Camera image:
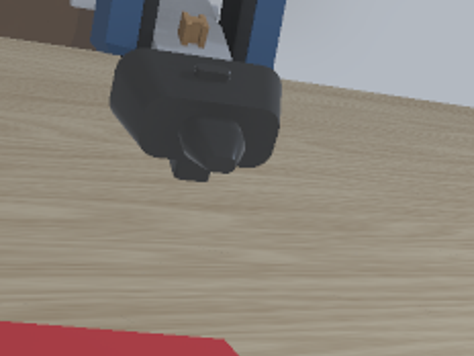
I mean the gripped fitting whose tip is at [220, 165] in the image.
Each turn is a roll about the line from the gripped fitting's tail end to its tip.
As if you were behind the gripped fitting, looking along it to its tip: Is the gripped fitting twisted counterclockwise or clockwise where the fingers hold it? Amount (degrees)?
Clockwise, 6°
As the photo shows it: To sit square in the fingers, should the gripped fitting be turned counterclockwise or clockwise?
Clockwise
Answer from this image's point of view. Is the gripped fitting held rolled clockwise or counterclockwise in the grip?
Counterclockwise
